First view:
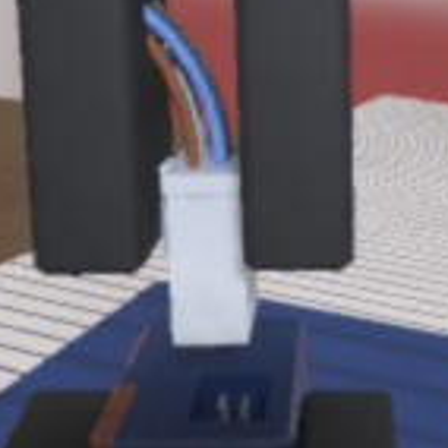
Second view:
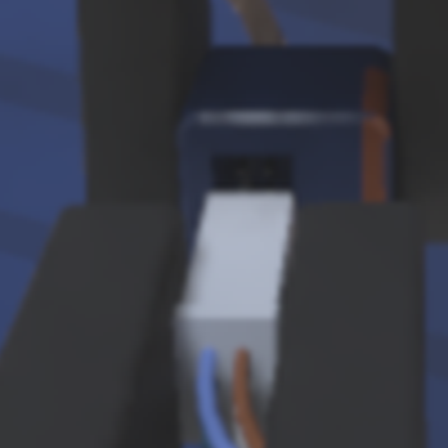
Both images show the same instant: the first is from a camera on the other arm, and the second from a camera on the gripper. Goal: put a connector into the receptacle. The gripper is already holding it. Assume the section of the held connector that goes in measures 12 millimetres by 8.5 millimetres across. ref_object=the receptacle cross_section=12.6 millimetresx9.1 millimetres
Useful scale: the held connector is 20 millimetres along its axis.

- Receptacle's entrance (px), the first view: (231, 395)
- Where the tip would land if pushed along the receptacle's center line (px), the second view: (265, 187)
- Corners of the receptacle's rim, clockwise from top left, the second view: (210, 153), (292, 154), (296, 251), (216, 251)
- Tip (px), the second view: (253, 244)
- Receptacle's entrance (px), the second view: (254, 203)
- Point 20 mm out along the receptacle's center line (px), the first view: (229, 238)
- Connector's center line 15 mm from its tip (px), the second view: (235, 343)
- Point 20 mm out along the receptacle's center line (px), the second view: (227, 326)

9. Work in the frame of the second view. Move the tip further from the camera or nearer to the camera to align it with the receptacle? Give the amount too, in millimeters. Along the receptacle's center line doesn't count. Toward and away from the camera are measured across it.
Further, 2.3 mm
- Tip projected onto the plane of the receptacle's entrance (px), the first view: (218, 404)
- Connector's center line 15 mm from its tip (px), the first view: (212, 202)

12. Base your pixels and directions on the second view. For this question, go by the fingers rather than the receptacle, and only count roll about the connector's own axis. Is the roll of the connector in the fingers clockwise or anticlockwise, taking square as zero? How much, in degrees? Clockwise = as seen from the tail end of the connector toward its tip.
0°

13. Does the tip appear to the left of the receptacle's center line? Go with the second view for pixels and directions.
No

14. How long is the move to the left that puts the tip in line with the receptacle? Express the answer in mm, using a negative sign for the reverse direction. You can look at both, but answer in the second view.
0.9
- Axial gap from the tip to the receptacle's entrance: 10.1 mm
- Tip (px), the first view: (217, 324)
